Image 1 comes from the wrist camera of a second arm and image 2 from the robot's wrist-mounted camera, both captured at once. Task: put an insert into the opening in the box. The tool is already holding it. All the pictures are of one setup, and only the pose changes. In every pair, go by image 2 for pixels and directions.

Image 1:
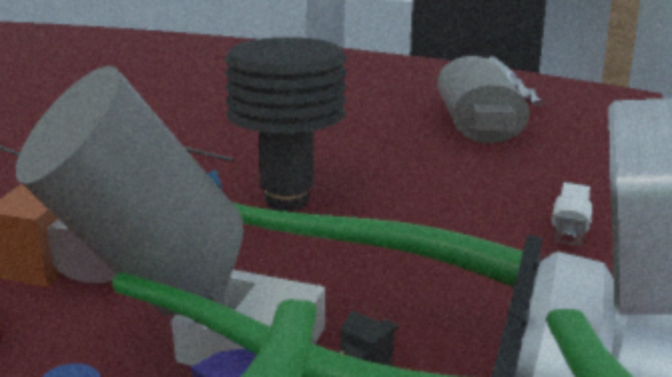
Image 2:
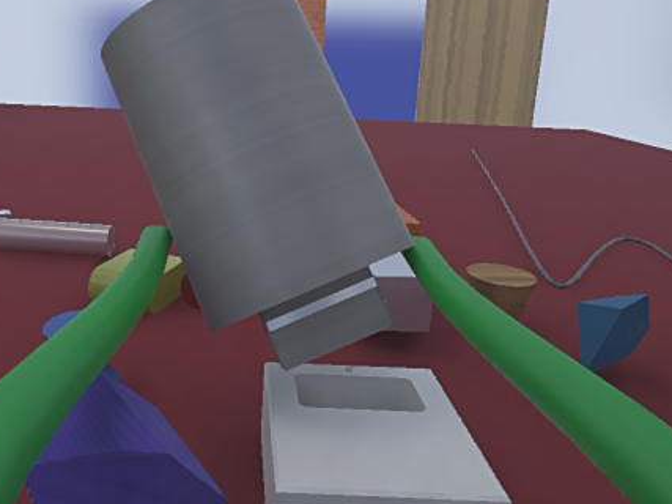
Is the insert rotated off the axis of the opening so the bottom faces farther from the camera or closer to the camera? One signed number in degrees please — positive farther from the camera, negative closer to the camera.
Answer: -19
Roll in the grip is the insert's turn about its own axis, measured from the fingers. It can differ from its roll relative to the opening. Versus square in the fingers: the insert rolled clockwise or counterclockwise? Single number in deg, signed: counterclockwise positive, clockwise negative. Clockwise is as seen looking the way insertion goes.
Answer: -5
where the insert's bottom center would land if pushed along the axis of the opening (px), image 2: (333, 390)
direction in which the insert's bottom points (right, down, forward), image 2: [0.38, 0.90, -0.21]

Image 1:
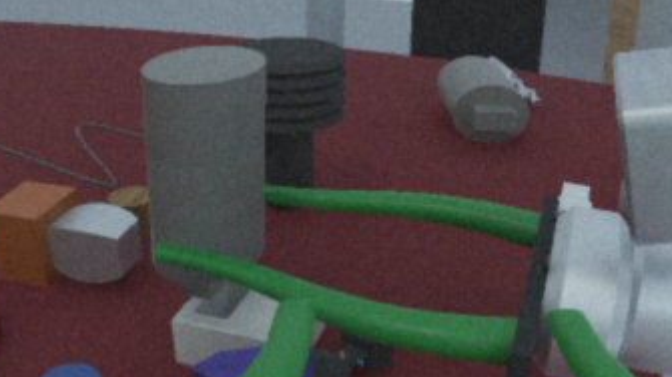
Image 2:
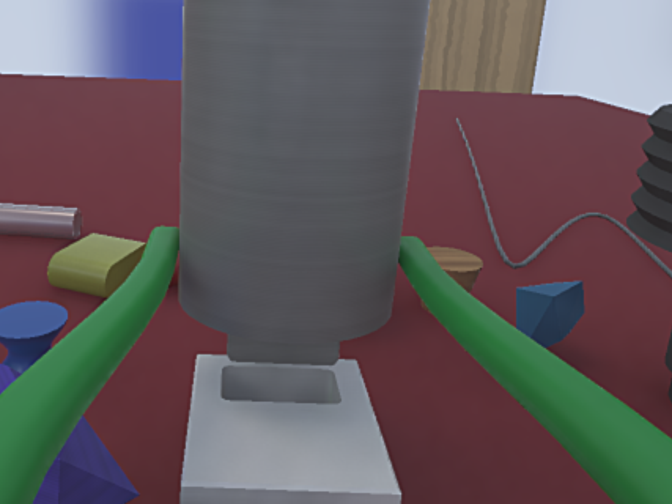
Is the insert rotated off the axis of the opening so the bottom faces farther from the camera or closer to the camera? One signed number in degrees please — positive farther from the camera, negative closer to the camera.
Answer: 1
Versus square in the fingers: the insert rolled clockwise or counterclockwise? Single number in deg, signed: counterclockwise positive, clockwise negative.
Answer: 0
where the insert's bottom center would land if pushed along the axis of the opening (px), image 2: (279, 369)
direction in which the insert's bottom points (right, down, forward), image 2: [-0.04, 0.96, 0.28]

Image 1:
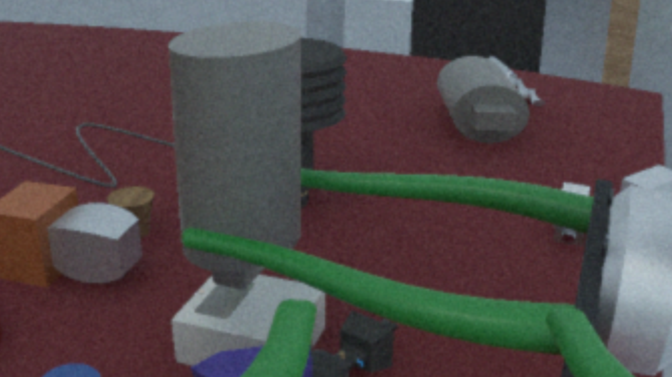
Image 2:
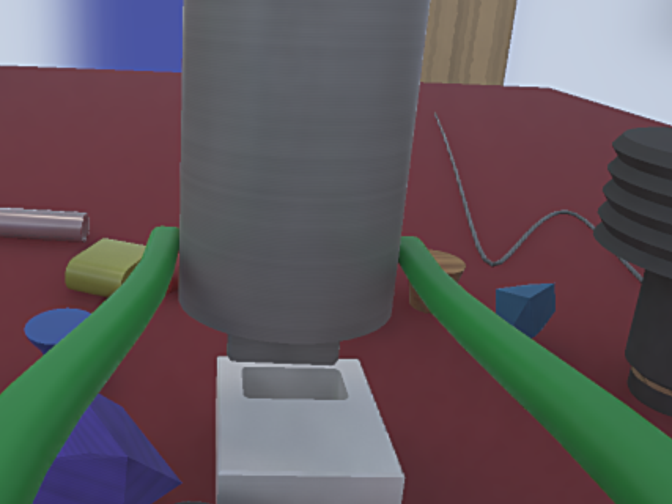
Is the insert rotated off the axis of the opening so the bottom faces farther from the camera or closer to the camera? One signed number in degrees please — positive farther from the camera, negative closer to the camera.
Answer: 0
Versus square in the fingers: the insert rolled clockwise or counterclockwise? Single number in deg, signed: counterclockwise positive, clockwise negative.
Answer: 0
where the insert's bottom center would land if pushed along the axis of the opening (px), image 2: (276, 409)
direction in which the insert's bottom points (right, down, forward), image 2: [-0.04, 0.96, 0.28]

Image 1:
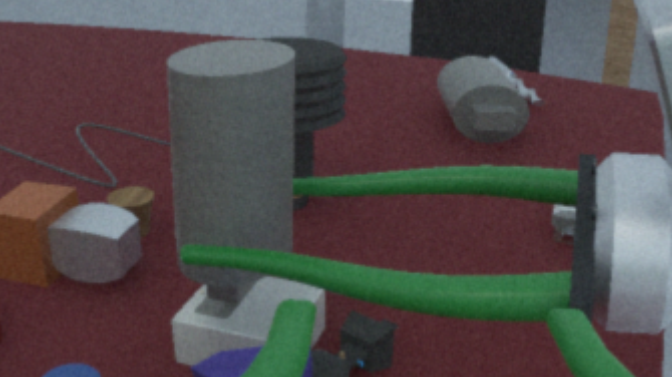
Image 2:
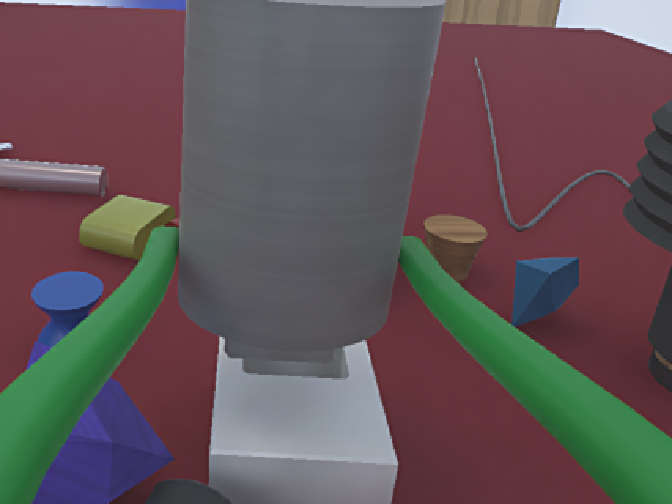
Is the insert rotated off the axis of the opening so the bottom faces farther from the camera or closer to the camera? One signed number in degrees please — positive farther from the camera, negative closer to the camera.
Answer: 0
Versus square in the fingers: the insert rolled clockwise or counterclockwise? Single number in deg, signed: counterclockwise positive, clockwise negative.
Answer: 0
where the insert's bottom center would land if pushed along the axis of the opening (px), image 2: (275, 377)
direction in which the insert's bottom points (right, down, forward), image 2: [-0.05, 0.92, 0.39]

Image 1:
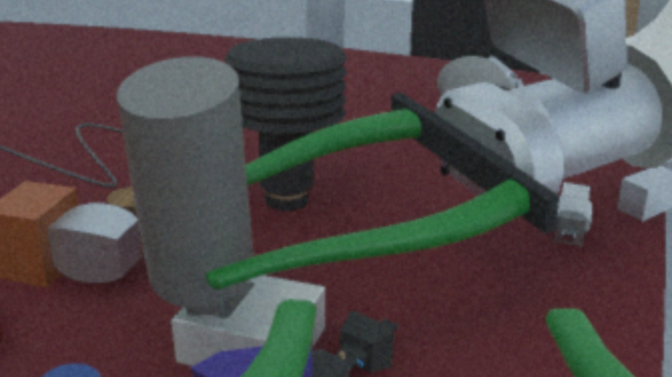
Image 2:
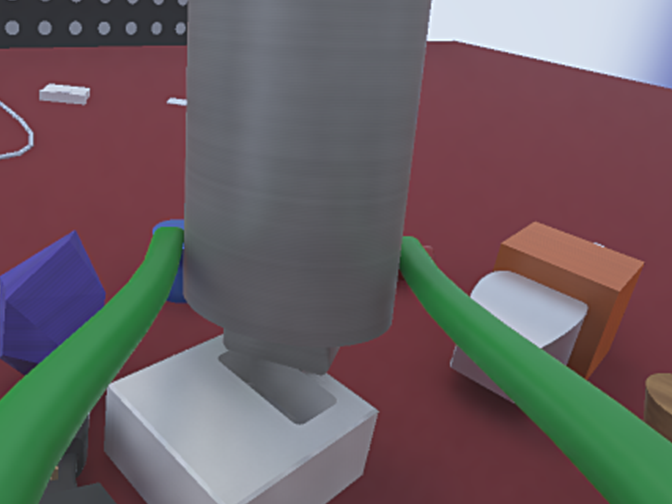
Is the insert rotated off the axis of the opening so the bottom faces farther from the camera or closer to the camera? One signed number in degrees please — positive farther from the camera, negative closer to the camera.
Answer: -4
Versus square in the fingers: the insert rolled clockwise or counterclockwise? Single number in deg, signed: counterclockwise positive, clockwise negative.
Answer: -23
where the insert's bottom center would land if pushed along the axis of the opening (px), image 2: (279, 358)
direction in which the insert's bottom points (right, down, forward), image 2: [-0.04, 0.96, 0.28]

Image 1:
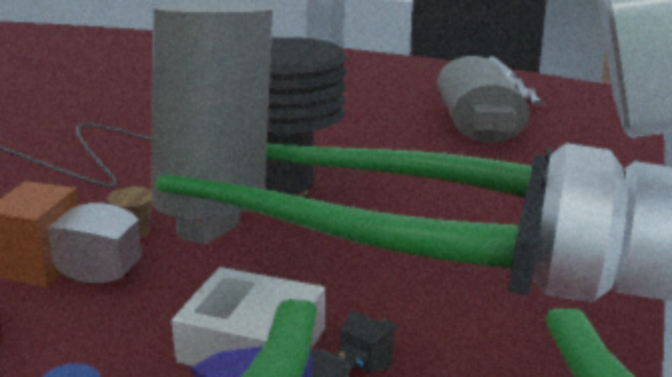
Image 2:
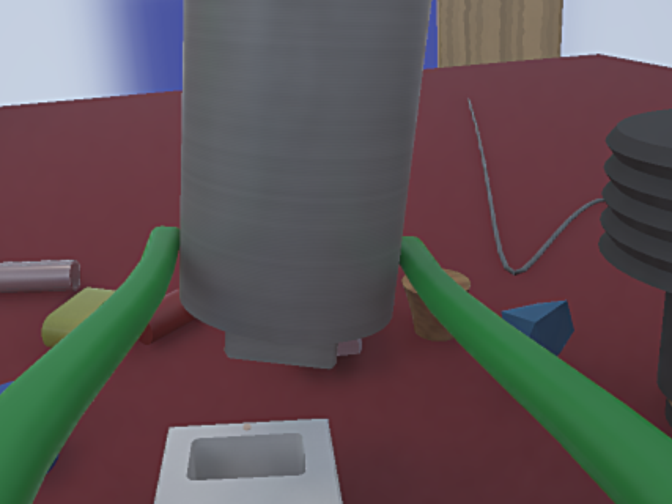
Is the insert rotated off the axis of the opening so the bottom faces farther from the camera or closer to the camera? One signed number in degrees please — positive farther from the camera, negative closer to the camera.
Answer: 1
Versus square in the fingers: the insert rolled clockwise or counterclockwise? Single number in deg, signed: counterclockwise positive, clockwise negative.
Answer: -7
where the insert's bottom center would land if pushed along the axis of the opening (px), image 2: (287, 423)
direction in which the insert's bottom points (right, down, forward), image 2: [-0.04, 0.96, 0.28]
